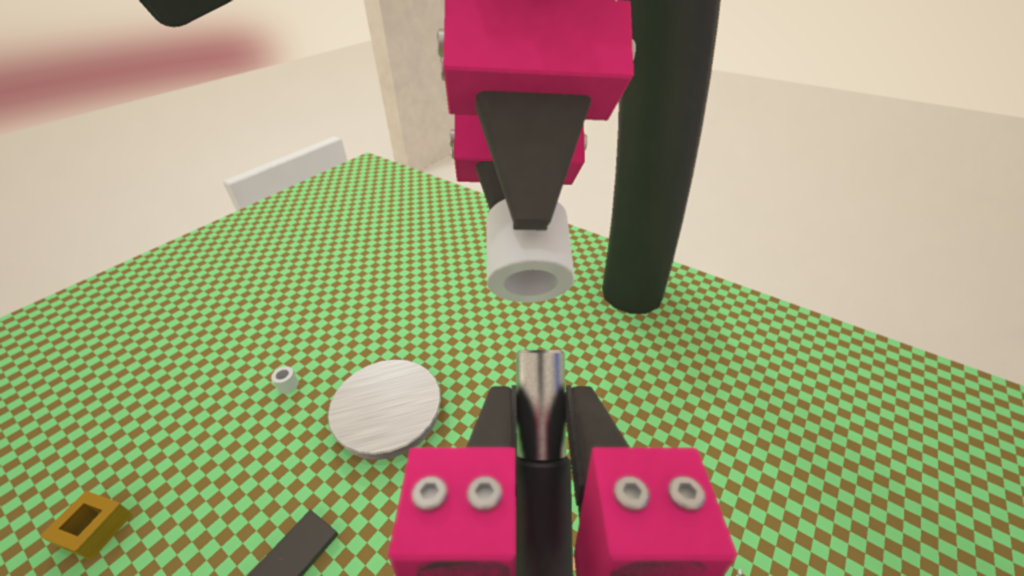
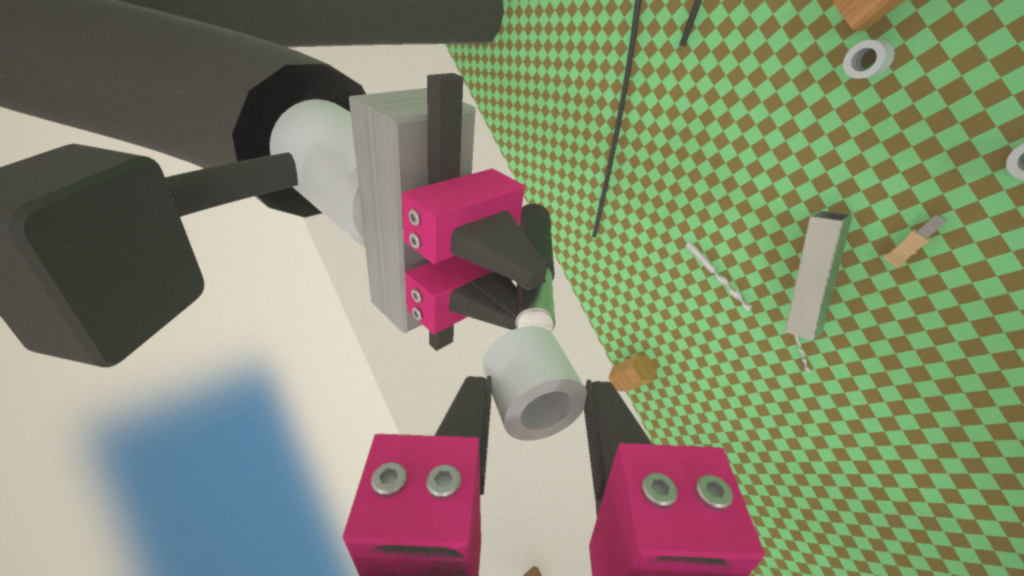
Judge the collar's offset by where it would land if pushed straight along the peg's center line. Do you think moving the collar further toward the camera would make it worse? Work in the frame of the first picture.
Yes
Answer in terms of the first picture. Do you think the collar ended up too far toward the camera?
Yes
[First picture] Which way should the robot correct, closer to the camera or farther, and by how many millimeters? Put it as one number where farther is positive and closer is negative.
+4.6 mm
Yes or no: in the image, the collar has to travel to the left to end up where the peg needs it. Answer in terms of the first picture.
No
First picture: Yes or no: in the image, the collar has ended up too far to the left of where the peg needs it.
Yes
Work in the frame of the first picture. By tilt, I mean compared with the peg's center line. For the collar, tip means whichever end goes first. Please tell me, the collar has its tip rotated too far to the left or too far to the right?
Too far to the right.
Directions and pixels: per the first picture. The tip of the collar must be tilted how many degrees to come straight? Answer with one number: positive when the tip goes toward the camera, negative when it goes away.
-20°
